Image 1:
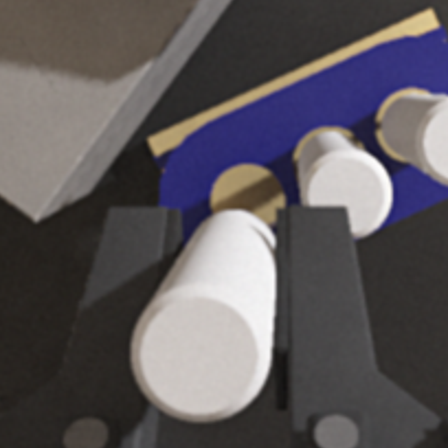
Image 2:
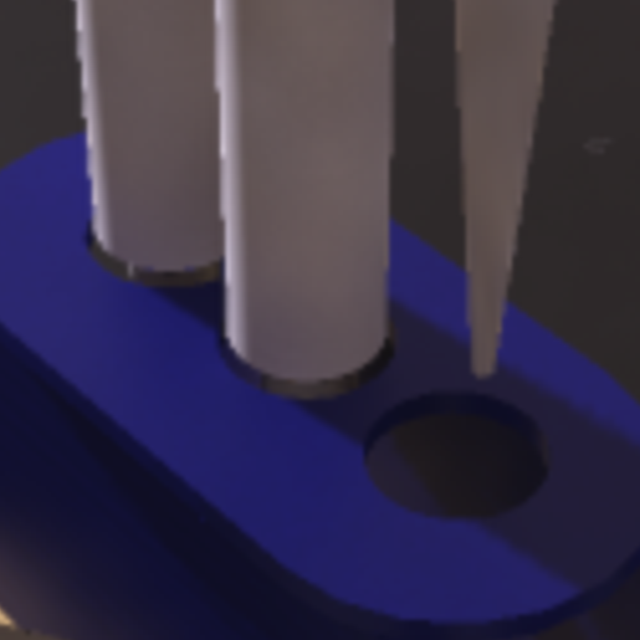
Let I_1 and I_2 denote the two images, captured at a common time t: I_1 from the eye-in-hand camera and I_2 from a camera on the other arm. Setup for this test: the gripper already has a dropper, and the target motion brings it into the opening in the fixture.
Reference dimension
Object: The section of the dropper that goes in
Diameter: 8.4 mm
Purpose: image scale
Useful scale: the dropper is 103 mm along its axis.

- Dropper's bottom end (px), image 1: (246, 215)
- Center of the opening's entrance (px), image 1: (247, 201)
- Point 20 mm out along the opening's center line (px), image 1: (243, 214)
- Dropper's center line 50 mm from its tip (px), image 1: (231, 259)
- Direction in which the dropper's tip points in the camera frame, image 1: [0.00, -0.01, 1.00]
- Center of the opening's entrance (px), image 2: (457, 453)
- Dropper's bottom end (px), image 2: (482, 369)
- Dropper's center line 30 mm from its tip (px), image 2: (502, 28)
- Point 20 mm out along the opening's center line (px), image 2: (467, 250)
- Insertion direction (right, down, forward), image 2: [-0.07, 0.74, 0.67]
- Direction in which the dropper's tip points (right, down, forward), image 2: [-0.06, 0.74, 0.67]
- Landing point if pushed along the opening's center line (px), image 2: (478, 449)
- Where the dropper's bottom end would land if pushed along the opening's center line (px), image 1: (247, 210)

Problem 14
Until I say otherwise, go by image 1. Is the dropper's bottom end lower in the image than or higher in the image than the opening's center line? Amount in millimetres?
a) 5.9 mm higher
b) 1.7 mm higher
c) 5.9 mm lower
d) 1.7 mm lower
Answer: d

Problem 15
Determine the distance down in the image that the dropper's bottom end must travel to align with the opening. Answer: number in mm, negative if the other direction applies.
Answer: -1.7
